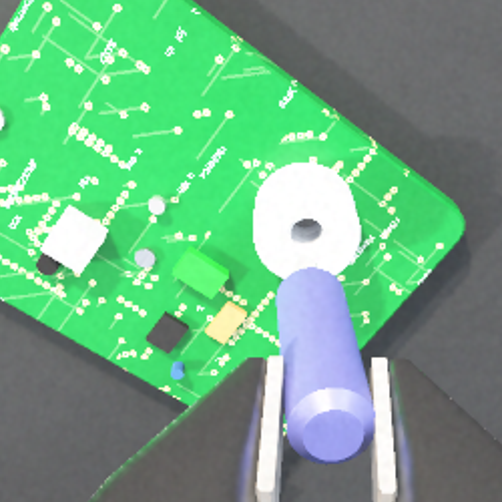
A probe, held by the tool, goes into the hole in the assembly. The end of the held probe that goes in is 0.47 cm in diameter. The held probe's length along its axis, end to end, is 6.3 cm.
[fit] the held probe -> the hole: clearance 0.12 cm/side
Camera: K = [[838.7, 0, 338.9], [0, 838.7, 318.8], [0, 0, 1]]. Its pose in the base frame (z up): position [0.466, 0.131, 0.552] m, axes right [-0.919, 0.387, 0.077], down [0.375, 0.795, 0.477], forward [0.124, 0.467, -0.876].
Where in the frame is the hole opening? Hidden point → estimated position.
(307, 236)

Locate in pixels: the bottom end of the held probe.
(303, 253)

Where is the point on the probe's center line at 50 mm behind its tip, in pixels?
(324, 384)

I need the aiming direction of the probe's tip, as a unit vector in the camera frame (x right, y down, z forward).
[-0.10, -0.45, 0.89]

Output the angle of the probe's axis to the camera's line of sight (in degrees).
22 degrees

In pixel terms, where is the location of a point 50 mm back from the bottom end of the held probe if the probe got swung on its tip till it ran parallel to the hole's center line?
(316, 394)

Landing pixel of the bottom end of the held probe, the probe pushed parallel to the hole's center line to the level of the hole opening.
(301, 233)

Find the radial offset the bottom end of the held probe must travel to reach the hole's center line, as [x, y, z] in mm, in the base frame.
[-1.0, 1.0, 0.0]

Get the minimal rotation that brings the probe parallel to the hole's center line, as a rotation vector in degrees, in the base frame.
[-1, 2, 0]

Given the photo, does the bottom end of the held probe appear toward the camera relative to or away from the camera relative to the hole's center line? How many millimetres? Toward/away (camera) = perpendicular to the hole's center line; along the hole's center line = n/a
Toward, 0.6 mm

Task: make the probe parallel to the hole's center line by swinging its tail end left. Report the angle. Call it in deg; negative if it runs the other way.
2

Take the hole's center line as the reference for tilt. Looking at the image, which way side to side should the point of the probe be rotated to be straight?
Right

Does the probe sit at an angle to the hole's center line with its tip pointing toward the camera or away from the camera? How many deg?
Away, 2 degrees

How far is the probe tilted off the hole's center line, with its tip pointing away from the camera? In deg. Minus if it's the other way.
2

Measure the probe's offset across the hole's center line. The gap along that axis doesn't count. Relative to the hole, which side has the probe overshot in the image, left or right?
Left

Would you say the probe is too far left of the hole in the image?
Yes

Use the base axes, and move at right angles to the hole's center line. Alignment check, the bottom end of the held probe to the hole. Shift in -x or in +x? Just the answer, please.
-x

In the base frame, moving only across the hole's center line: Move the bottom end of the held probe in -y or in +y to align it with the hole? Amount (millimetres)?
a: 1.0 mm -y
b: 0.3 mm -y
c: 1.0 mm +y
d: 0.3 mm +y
c
